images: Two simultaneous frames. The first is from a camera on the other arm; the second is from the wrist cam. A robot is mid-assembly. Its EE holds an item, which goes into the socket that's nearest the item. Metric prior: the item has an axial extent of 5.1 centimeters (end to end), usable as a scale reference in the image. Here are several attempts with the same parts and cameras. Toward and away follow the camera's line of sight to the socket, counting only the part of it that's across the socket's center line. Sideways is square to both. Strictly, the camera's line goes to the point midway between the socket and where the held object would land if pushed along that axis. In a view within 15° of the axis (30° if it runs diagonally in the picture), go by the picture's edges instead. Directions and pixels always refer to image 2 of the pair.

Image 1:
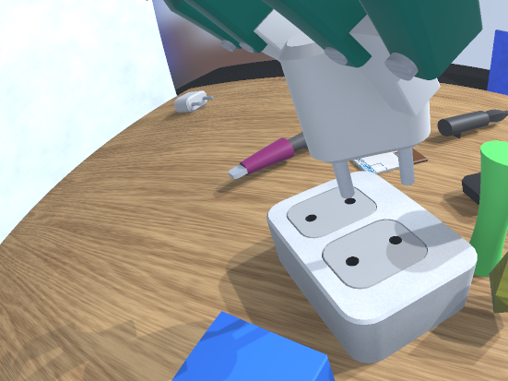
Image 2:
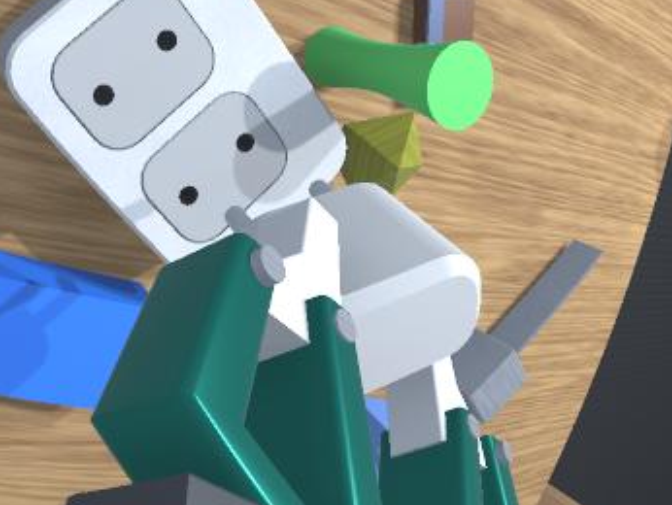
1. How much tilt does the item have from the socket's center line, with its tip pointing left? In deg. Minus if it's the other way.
-6
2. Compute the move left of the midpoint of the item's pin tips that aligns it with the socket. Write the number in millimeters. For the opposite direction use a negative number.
2.0
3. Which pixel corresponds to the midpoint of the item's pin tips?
x=276, y=200

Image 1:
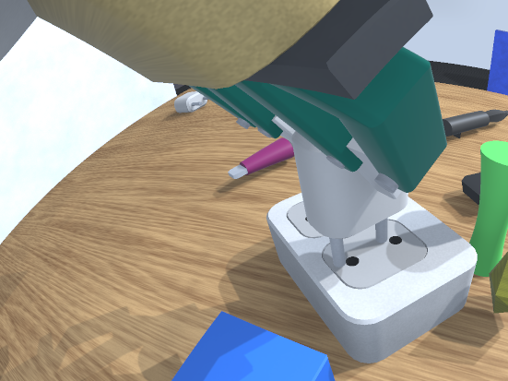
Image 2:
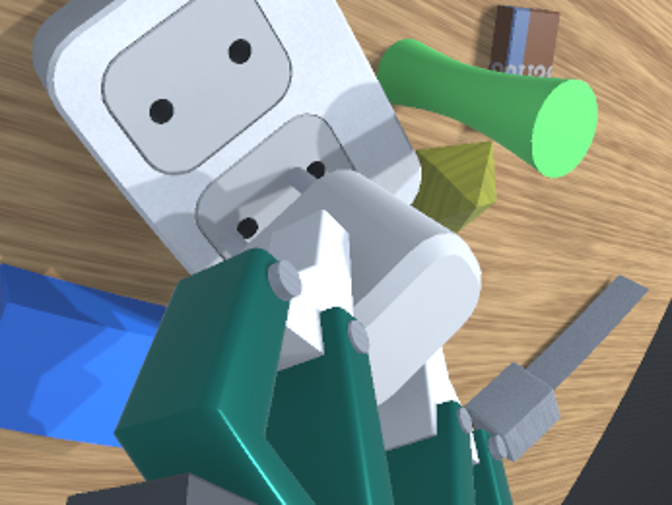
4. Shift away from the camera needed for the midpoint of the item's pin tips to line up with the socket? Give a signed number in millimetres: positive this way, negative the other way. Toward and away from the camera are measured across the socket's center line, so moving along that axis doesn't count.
3.1
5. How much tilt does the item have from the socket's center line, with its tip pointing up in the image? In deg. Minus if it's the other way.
1
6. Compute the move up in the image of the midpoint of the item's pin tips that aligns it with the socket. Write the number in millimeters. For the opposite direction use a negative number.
3.7
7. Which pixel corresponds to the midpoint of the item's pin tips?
x=261, y=206

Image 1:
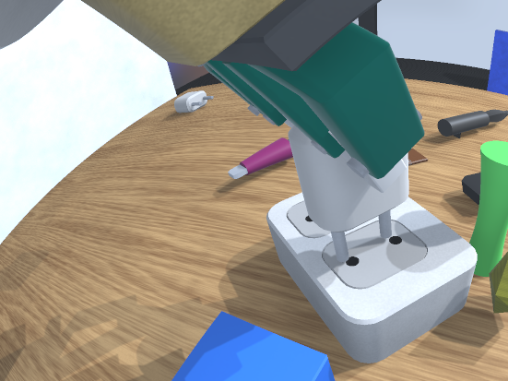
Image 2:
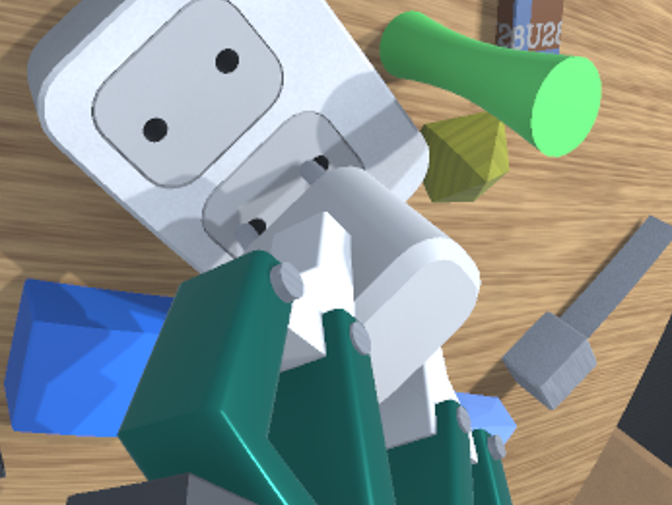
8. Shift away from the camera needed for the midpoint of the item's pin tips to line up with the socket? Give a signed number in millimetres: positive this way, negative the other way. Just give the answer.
2.6
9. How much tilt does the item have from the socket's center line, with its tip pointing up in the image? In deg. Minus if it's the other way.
2
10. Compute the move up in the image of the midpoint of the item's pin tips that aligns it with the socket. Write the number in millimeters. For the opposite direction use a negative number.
2.2
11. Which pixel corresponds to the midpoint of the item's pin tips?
x=275, y=200
